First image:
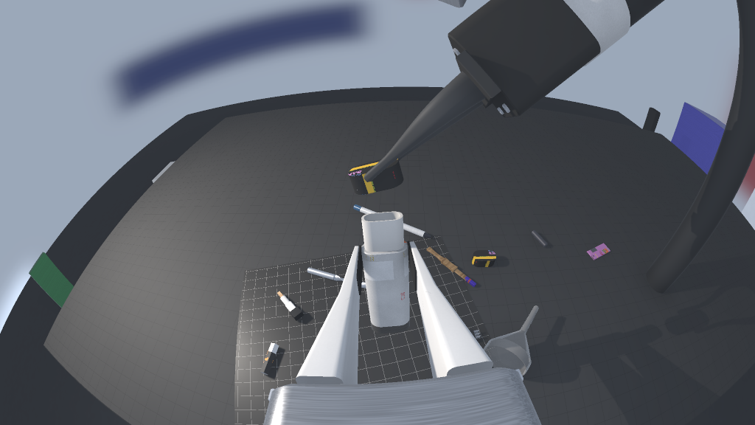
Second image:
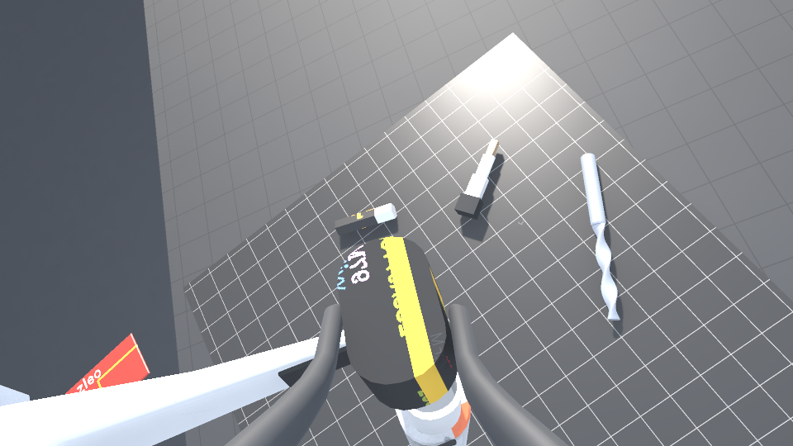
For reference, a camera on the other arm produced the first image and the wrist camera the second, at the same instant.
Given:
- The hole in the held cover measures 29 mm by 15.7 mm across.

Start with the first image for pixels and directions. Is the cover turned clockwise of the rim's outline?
Yes.

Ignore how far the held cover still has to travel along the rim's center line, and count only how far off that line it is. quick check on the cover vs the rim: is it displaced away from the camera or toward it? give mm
toward the camera, 2 mm

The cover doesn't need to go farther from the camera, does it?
Yes, it does.

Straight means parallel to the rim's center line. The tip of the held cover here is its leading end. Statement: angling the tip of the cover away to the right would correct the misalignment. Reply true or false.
false

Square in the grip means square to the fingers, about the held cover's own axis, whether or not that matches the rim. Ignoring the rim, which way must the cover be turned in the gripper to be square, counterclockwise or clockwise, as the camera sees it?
It must be turned clockwise in the gripper.

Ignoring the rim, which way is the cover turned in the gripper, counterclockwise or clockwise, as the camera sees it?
It's turned counterclockwise in the gripper.

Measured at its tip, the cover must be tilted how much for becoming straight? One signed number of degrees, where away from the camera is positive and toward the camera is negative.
-6°
